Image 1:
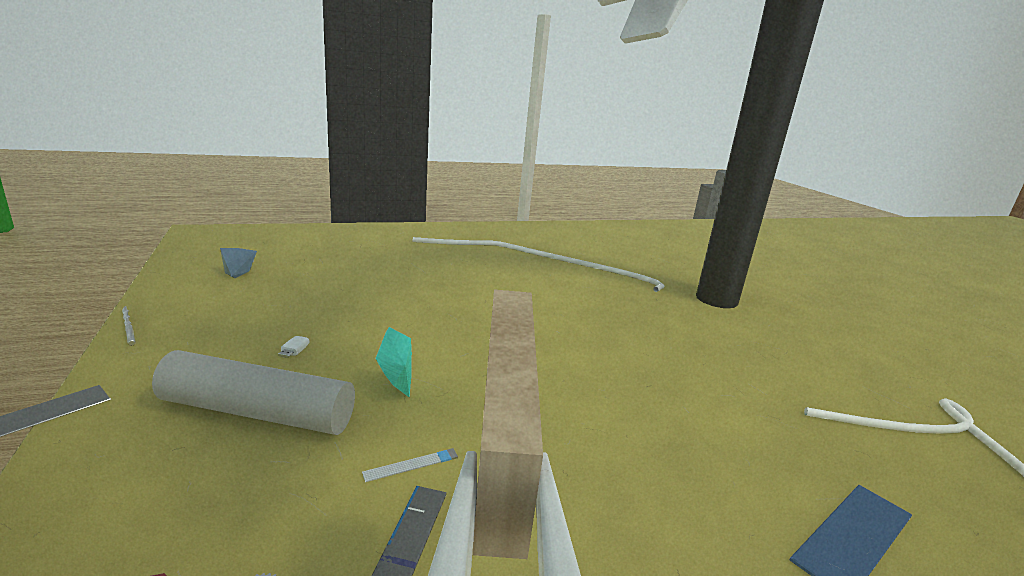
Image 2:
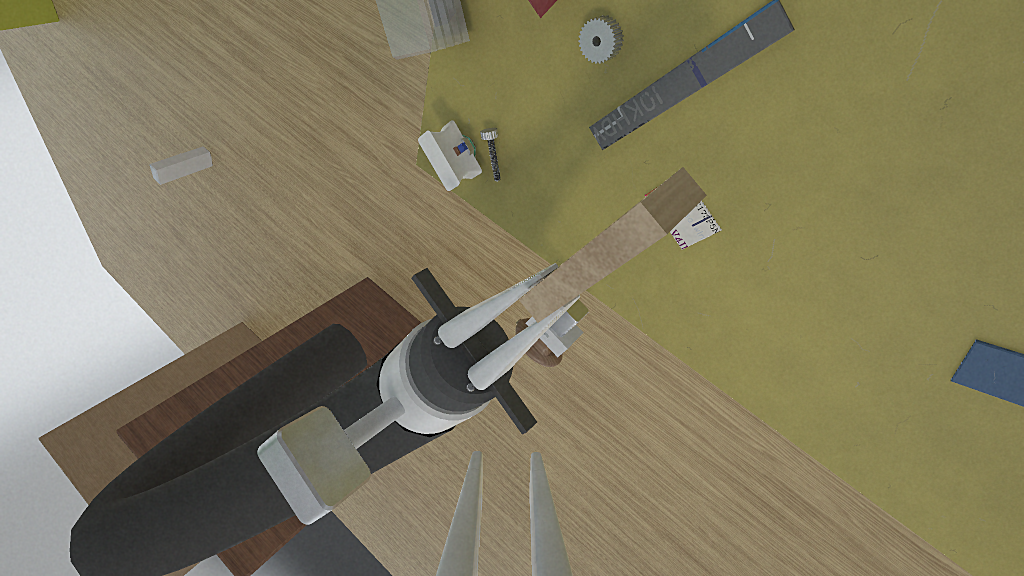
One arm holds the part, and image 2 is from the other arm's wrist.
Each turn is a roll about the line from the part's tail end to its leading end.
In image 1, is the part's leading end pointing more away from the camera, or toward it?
away

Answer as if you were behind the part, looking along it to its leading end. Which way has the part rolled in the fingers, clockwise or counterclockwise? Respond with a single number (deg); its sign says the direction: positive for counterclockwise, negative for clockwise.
-4

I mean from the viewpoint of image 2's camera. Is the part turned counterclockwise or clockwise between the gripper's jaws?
counterclockwise
